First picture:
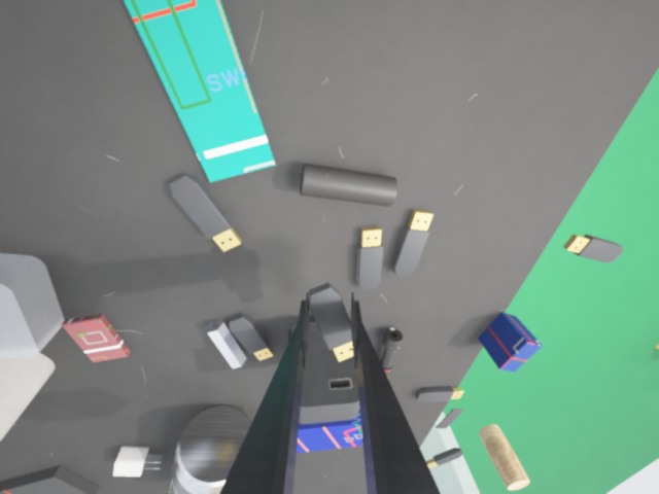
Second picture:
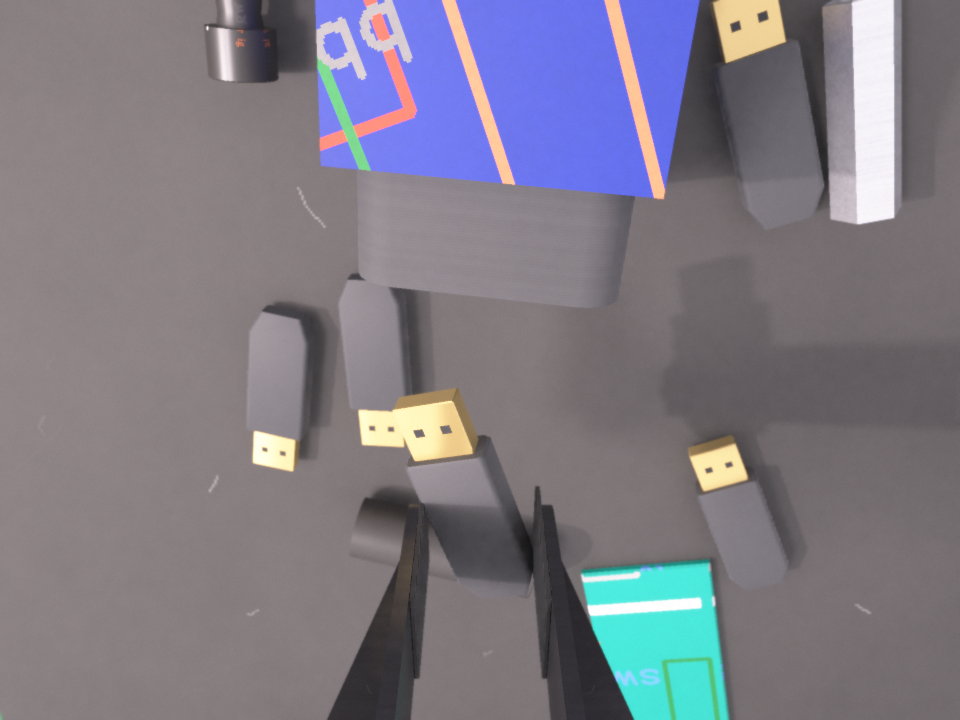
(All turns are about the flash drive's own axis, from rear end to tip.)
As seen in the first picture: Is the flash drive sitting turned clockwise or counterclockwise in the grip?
Counterclockwise
